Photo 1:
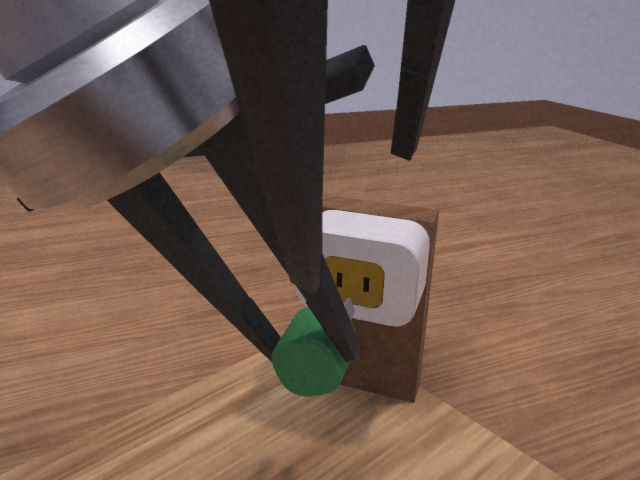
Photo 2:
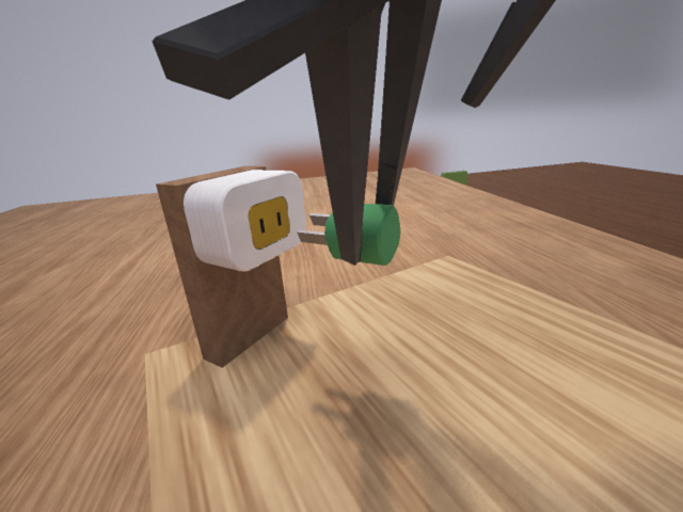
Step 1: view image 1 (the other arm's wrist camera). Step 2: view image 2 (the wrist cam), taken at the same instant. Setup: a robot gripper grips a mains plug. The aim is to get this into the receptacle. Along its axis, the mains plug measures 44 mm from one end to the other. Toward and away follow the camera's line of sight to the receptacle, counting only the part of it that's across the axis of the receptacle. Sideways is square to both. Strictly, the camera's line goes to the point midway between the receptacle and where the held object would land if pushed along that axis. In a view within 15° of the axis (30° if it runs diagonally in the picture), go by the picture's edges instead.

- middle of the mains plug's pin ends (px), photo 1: (337, 306)
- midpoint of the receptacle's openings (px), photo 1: (352, 282)
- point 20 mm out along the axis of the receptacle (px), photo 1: (338, 303)
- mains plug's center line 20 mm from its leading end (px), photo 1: (324, 332)
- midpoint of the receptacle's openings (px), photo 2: (270, 222)
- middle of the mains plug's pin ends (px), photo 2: (305, 227)
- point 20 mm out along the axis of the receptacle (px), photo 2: (301, 226)
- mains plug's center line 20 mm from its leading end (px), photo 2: (341, 231)
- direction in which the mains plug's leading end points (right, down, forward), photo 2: [-0.88, -0.12, 0.46]
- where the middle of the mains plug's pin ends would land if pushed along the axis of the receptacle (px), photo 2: (271, 223)
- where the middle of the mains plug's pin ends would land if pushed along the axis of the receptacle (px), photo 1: (352, 282)
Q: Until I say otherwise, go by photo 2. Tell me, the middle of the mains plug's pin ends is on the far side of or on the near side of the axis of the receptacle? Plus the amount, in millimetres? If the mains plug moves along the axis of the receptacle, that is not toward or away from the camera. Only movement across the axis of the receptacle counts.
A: 0.1 mm to the far side
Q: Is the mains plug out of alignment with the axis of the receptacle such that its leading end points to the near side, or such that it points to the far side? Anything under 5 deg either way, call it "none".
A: none
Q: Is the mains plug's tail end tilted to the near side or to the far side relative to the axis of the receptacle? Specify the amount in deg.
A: 3 deg to the far side
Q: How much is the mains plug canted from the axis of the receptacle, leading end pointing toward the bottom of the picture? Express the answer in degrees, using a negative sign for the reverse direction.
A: 1
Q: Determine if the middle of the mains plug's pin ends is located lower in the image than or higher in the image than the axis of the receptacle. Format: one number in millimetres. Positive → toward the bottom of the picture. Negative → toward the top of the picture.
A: 0.3
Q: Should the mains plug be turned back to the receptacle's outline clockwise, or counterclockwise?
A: clockwise
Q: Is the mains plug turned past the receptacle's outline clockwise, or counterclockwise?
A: counterclockwise
